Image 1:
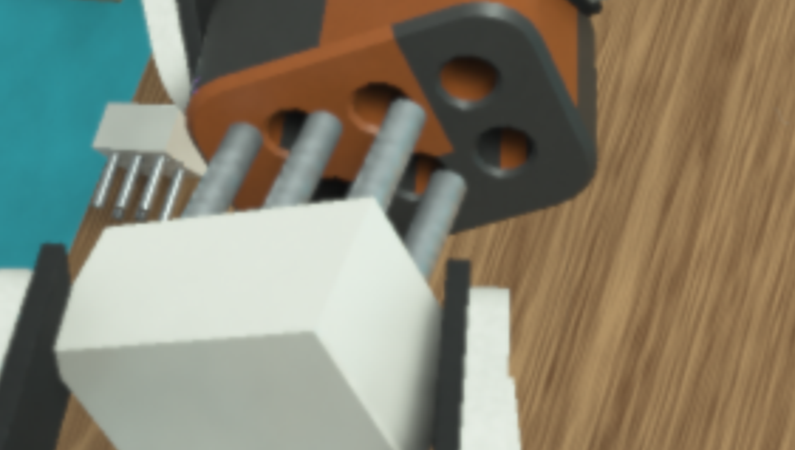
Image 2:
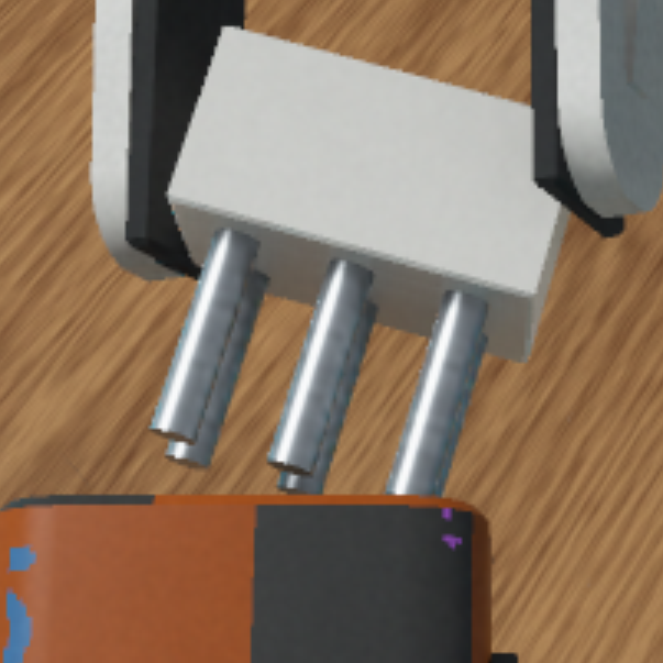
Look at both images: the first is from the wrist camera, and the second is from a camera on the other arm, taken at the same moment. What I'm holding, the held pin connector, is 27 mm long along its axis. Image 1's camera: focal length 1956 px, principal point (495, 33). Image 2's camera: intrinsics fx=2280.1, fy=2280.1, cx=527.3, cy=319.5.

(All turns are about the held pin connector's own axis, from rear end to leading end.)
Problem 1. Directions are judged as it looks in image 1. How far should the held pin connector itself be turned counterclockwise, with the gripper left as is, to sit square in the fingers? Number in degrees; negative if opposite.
-26

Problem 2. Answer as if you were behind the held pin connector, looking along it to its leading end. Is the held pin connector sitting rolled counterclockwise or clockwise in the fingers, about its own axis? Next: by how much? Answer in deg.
Counterclockwise, 26°
